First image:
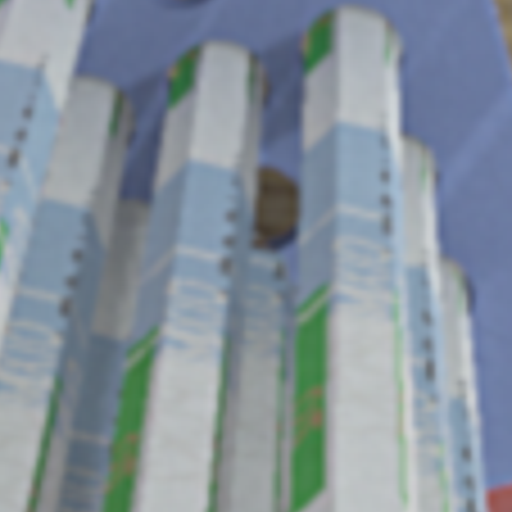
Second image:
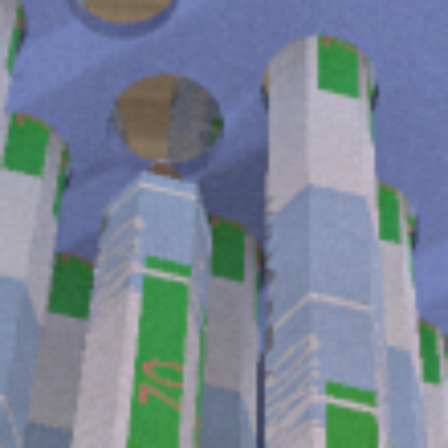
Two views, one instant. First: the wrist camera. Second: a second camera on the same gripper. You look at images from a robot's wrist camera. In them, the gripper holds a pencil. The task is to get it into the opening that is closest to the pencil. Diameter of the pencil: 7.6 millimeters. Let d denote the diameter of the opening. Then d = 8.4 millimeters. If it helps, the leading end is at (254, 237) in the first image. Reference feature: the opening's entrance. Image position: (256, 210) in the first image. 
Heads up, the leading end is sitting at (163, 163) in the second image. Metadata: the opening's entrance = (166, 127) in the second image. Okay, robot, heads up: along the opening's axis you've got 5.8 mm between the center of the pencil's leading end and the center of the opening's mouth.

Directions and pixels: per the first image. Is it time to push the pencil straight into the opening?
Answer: Yes. It's lined up and straight, so guide it straight in.
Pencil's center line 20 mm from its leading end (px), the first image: (246, 347)
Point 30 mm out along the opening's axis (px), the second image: (149, 319)
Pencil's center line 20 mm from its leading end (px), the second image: (151, 291)
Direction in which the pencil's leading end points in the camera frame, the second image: [0.01, -0.32, 0.95]
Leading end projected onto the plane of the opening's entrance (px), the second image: (166, 129)
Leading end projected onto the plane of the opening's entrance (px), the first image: (256, 209)
